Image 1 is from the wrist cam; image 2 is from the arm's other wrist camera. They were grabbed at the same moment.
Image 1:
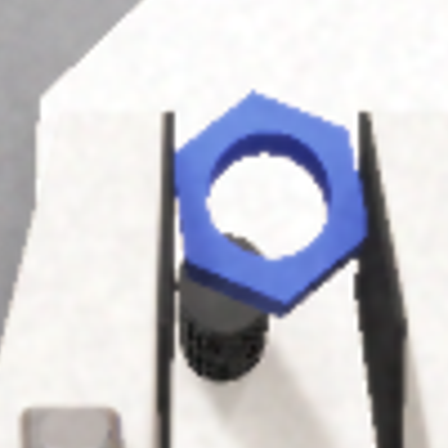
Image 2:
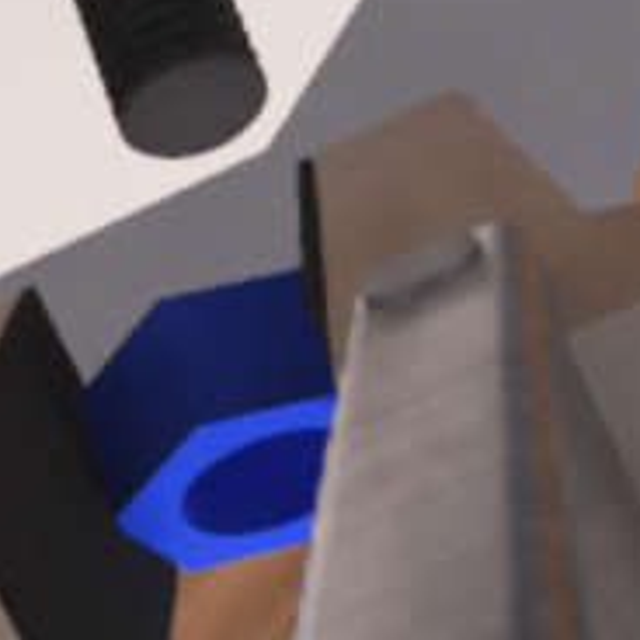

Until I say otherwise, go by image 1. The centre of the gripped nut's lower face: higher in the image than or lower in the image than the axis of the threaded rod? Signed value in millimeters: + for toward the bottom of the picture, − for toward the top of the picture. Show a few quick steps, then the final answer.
Leading end at (265, 214), threaded rod at (225, 282)
Gap along the axis ≈ 15.0 mm
Pushed straight on, it lands at (261, 249)
Its miss has a component of 33.7 px toward the top of the picture
Scale that way ≈ 10.55 px/mm
Offset = 33.7 / 10.55 = 3.2 mm
So: -3.2

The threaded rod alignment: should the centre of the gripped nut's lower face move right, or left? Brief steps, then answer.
Leading end at (265, 214), threaded rod at (225, 282)
Gap along the axis ≈ 15.0 mm
Pushed straight on, it lands at (261, 249)
Its miss has a component of 36.7 px right
Scale that way ≈ 10.16 px/mm
Offset = 36.7 / 10.16 = 3.6 mm
So: left

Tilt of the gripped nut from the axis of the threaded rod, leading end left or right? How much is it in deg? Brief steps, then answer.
Leading end at (265, 214)
10 mm back along its center line: (269, 189)
If it were straight, that would be at (269, 188)
The difference has a component of 0.3 px right
At about 11.51 px/mm, that's 0.3 / 11.51 = 0.0 mm
Its back end leans asin(0.0 / 10) = 0° that way
So: 0°

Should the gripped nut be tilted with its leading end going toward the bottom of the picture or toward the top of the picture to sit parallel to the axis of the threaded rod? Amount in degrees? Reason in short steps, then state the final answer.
Leading end at (265, 214)
10 mm back along its center line: (269, 189)
If it were straight, that would be at (269, 188)
The difference has a component of 0.2 px toward the bottom of the picture
At about 11.71 px/mm, that's 0.2 / 11.71 = 0.0 mm
Its back end leans asin(0.0 / 10) = 0° that way
So: 0°
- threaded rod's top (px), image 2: (195, 111)
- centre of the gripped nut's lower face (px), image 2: (230, 358)
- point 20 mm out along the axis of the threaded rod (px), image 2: (296, 380)
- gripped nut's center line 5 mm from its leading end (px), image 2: (255, 430)
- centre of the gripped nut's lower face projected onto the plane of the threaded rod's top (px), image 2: (160, 162)
